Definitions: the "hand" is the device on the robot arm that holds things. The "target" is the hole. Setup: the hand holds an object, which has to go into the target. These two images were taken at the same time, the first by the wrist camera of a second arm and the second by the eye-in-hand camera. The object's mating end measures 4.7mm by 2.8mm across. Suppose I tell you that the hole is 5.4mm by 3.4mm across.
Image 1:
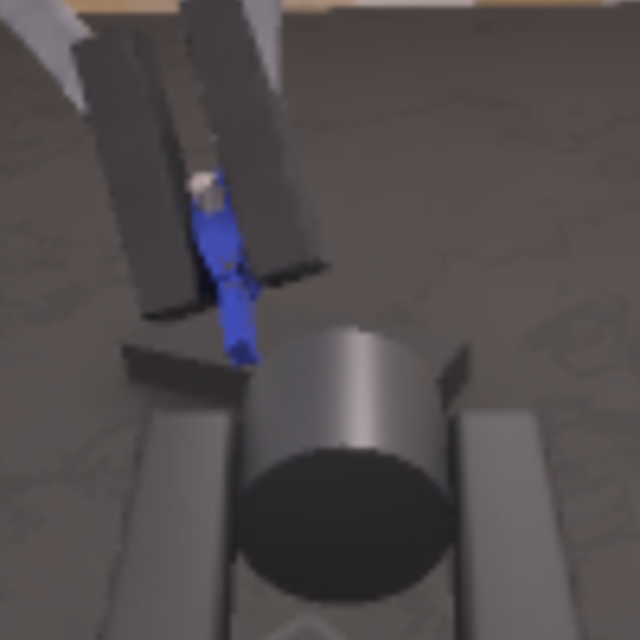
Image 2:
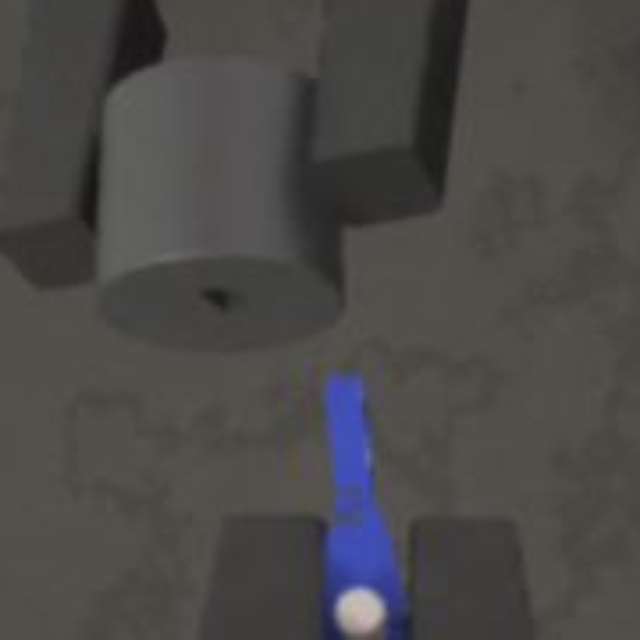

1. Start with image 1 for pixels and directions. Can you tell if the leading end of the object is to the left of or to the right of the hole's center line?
Left
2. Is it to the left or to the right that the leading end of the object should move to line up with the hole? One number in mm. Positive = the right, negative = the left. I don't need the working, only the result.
10.1
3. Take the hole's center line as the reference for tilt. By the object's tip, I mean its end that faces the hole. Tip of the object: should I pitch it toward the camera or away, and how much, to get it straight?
Toward, 5°
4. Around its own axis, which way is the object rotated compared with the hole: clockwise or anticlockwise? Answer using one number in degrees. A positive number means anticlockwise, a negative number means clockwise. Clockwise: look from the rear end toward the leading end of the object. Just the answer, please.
-18
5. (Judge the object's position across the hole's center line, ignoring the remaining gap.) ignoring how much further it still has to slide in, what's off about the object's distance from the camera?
it's too far
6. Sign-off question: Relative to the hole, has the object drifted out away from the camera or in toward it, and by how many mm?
Out away from the camera, 1.6 mm
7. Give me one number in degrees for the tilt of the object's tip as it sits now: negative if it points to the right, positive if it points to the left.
-7°
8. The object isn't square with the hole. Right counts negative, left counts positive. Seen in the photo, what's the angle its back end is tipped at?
7°
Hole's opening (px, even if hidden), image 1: [328, 399]
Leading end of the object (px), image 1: [240, 355]
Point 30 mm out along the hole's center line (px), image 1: [329, 252]
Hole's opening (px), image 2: [229, 298]
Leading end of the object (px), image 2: [343, 387]
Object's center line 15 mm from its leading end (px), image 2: [361, 556]
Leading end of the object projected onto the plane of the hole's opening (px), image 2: [341, 281]
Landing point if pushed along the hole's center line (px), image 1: [235, 407]
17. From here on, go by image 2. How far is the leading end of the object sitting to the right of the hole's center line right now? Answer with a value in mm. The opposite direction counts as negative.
9.6
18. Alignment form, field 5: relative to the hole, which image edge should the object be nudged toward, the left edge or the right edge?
Left edge
